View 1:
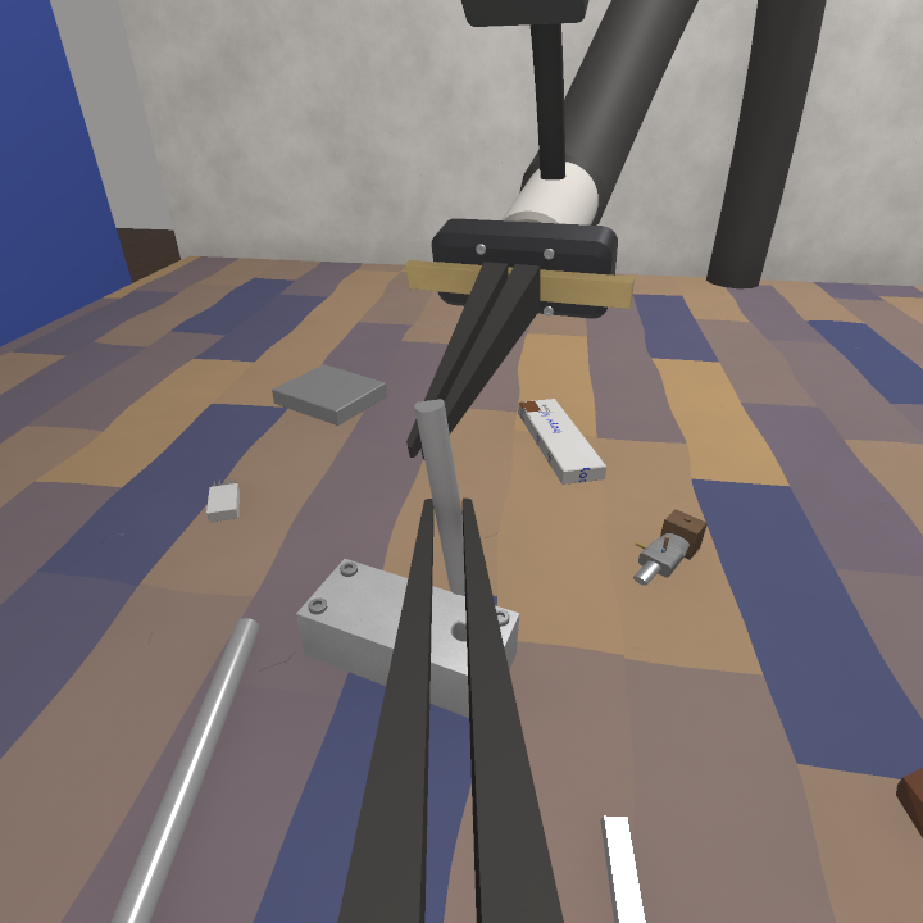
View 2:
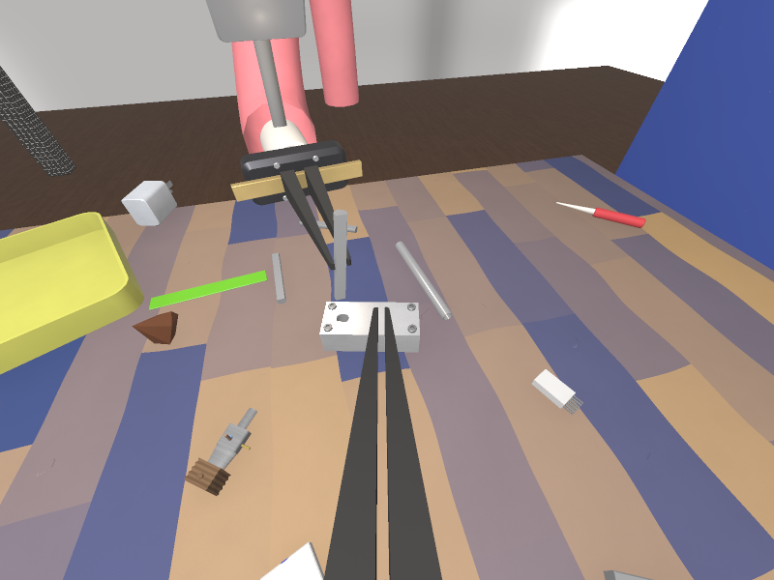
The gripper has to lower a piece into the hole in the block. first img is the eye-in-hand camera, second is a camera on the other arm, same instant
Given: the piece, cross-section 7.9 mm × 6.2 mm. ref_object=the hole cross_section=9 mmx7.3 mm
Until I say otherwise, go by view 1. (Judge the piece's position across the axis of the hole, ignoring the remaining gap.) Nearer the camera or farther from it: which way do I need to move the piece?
Farther from it.
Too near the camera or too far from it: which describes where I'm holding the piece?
Too near the camera.
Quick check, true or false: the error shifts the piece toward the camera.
True
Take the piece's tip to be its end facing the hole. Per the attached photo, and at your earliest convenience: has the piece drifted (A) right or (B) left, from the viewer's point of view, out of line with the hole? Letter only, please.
B
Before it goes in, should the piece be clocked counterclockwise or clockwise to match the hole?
clockwise
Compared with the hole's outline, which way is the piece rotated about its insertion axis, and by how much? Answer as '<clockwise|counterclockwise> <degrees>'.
counterclockwise 24
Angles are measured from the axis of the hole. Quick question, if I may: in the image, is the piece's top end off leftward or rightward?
It is off 8° leftward.
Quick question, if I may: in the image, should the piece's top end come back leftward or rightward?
It should come back 8° rightward.
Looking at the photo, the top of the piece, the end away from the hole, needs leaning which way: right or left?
right
